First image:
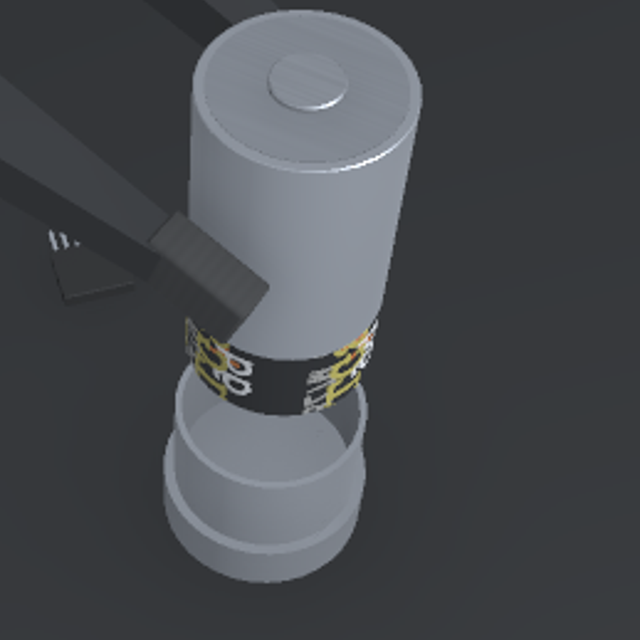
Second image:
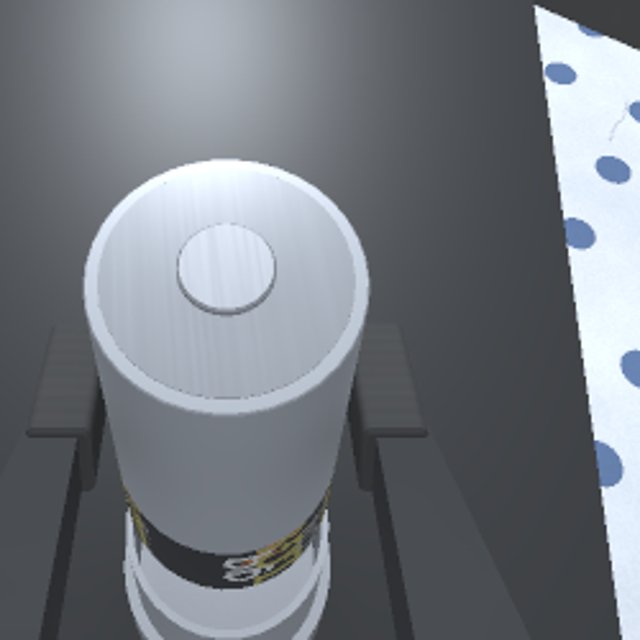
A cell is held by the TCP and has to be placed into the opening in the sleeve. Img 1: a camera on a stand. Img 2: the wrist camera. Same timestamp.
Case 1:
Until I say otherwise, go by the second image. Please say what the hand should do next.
It's lined up and straight, so guide it straight in.

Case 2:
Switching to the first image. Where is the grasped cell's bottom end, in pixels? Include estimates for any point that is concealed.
(278, 339)

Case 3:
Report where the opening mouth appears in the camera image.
(270, 405)

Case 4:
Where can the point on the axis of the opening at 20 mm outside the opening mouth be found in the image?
(277, 342)

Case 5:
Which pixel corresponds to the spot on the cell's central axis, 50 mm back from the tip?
(301, 139)

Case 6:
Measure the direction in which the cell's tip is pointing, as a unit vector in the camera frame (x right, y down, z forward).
[-0.01, 0.57, 0.82]

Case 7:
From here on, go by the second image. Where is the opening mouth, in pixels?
(227, 519)

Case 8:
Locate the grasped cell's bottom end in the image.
(227, 473)

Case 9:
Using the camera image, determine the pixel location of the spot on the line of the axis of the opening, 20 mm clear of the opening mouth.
(227, 477)

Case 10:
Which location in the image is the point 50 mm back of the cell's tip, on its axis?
(226, 319)

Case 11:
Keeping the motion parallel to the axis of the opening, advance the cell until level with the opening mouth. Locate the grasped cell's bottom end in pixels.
(227, 518)

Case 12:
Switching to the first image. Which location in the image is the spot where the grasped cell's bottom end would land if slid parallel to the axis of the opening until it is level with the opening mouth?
(271, 406)
